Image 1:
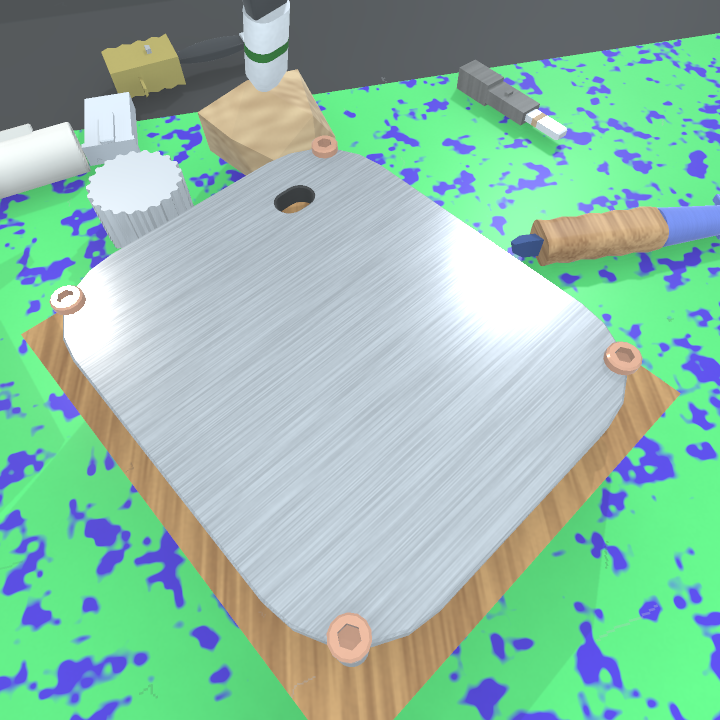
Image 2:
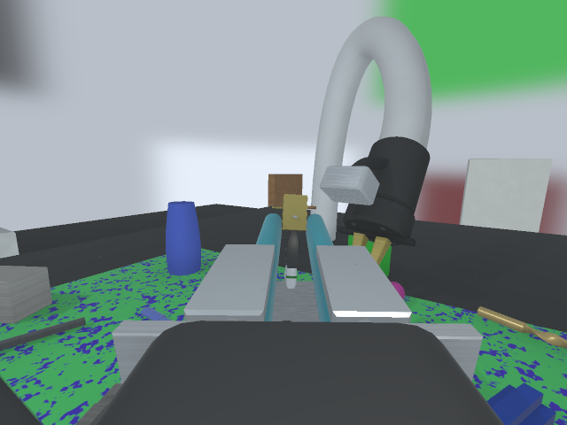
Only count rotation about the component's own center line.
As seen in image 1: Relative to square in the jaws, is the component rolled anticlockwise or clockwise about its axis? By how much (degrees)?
Anticlockwise, 5°
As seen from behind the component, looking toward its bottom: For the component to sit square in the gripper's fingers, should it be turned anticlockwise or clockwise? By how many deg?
Clockwise, 5°
